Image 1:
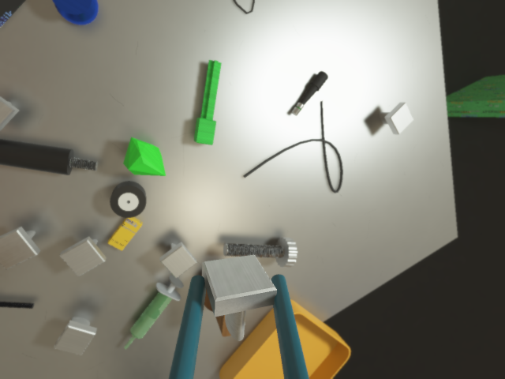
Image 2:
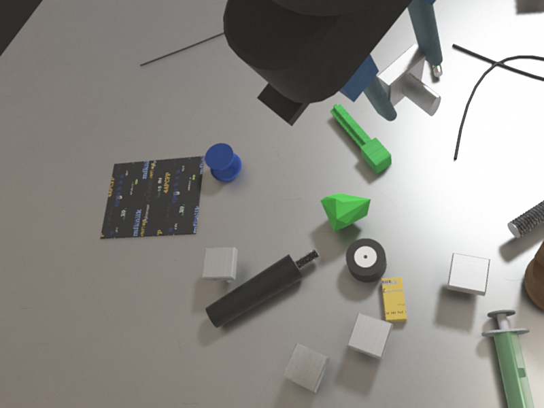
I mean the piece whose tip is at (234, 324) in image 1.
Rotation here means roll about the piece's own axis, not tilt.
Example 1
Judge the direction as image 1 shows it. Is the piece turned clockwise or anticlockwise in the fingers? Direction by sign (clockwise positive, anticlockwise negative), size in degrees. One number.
-17
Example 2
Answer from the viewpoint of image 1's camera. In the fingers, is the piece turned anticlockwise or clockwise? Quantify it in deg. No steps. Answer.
17° anticlockwise
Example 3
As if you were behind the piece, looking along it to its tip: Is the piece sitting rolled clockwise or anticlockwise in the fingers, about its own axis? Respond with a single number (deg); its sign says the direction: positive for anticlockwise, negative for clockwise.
17
